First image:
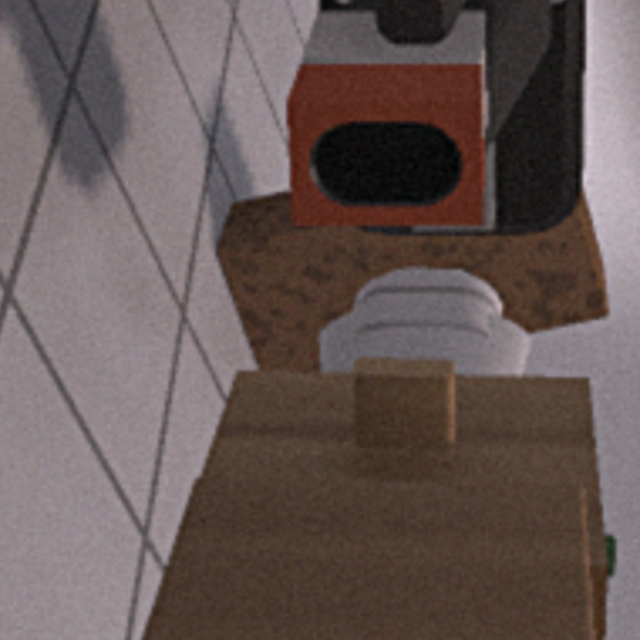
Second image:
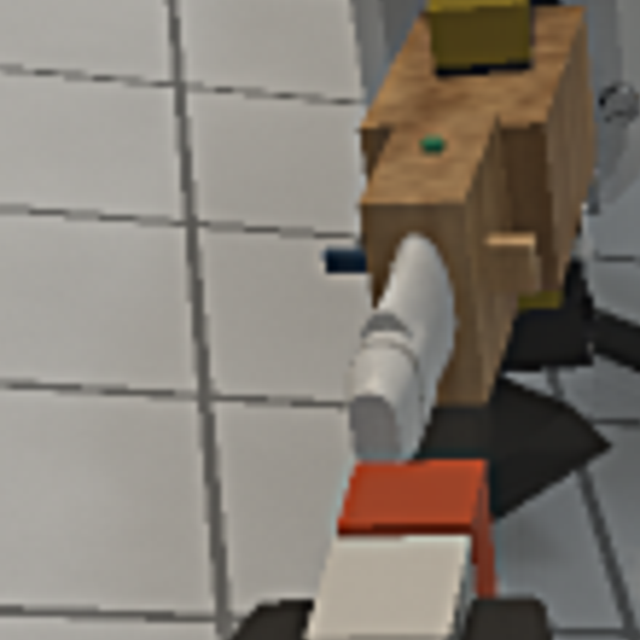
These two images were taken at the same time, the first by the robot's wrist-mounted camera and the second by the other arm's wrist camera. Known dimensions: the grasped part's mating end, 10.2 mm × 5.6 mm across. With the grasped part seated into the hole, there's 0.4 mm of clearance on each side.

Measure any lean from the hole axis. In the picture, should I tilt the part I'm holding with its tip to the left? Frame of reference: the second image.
No
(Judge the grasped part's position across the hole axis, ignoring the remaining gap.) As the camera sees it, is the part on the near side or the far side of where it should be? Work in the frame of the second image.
the near side
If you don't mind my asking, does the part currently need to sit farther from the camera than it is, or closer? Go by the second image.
farther
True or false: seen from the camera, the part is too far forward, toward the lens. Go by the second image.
True
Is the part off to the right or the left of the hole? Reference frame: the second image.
It's off to the left.
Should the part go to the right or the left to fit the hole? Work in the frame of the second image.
It should go to the right.
